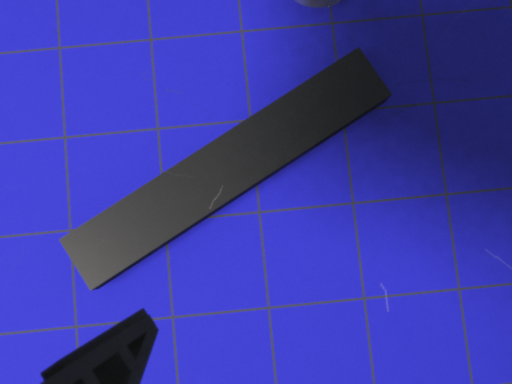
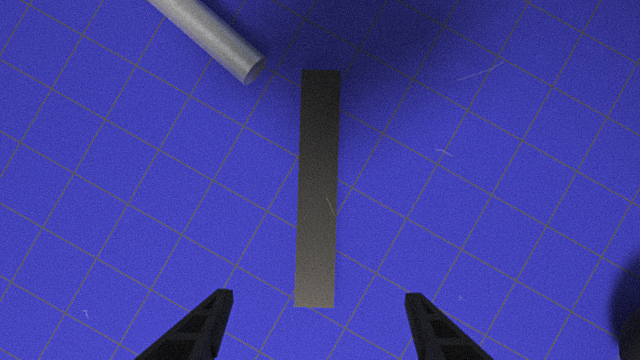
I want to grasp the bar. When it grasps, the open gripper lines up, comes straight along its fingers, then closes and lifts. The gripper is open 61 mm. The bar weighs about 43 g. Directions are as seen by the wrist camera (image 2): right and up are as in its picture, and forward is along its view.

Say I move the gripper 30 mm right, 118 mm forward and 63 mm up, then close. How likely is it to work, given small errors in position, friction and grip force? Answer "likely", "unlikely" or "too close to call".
unlikely

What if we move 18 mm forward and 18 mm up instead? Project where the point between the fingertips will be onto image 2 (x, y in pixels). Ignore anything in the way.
[319, 238]

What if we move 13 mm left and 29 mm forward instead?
[288, 278]
